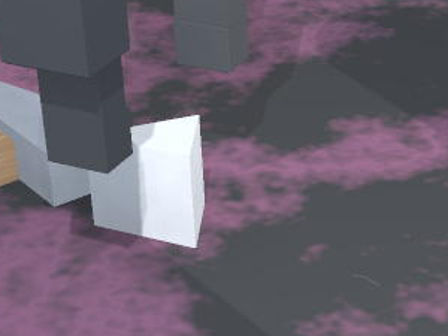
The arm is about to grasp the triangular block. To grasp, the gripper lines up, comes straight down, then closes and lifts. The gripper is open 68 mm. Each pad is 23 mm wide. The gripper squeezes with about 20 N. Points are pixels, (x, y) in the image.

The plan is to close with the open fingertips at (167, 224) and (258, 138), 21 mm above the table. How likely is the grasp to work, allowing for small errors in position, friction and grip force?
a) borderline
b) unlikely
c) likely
a
